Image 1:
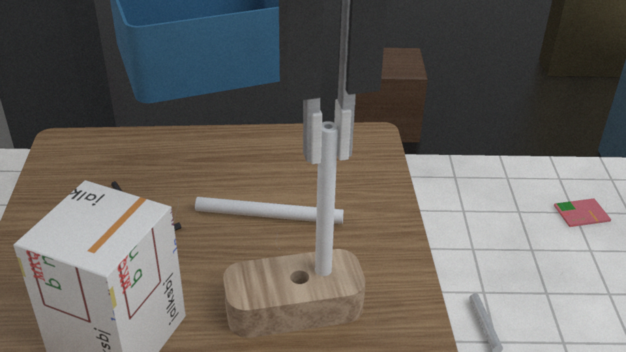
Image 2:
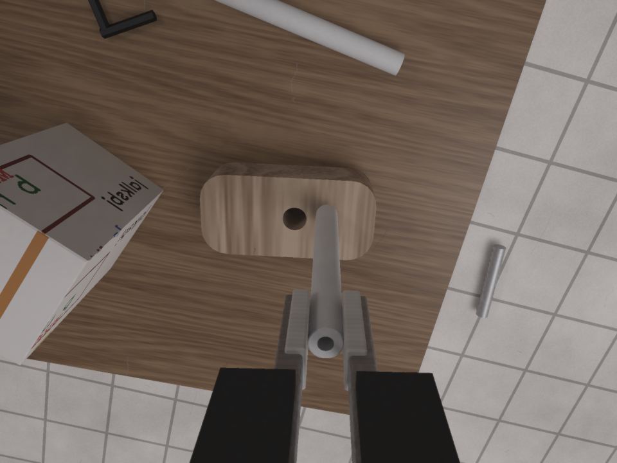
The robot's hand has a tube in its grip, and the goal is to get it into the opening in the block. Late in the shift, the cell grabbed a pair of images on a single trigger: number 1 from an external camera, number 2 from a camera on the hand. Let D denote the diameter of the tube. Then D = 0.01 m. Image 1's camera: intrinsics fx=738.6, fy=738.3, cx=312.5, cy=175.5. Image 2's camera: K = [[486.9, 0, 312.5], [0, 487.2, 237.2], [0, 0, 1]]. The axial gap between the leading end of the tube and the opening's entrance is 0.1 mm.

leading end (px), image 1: (323, 270)
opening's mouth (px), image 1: (299, 277)
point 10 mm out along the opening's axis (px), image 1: (299, 265)
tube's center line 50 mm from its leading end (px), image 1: (325, 206)
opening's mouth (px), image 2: (294, 219)
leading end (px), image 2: (326, 214)
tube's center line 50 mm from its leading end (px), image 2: (326, 260)
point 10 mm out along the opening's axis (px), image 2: (293, 226)
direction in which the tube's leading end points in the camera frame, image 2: [0.03, -0.38, 0.92]
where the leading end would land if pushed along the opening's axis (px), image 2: (326, 214)
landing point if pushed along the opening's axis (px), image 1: (323, 270)
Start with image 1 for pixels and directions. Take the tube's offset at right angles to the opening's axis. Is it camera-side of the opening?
No.
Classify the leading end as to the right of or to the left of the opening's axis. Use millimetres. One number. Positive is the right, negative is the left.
14.0
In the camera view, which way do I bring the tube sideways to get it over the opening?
To the left
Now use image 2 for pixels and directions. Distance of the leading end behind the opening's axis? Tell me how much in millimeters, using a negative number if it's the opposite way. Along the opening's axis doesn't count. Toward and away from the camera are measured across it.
-3.8
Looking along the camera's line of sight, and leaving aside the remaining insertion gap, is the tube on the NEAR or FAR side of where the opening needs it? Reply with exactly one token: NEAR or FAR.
NEAR
